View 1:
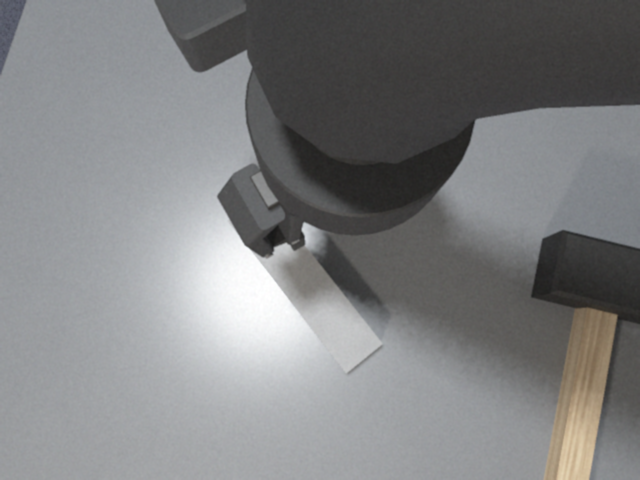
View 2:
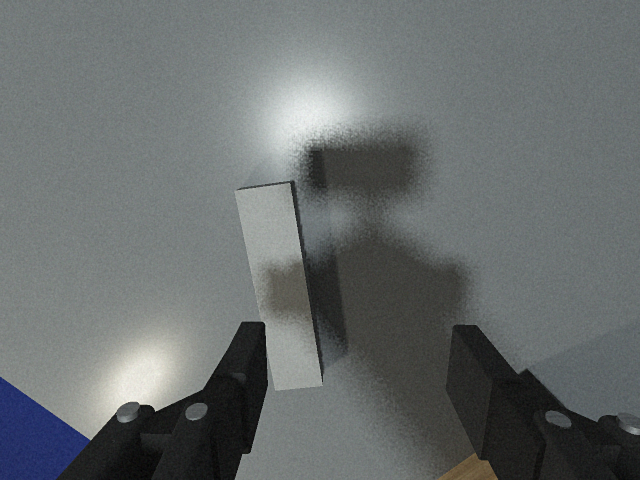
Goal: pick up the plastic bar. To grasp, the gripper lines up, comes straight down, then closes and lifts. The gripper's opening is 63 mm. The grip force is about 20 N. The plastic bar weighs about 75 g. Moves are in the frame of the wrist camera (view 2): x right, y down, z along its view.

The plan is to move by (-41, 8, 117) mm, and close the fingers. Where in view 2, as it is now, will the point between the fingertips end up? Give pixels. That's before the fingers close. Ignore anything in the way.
(279, 310)

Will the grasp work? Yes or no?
Yes

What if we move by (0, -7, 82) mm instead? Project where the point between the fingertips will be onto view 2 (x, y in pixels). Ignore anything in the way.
(341, 296)

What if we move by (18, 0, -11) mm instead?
(418, 369)

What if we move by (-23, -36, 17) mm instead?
(294, 251)

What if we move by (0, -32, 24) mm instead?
(350, 260)
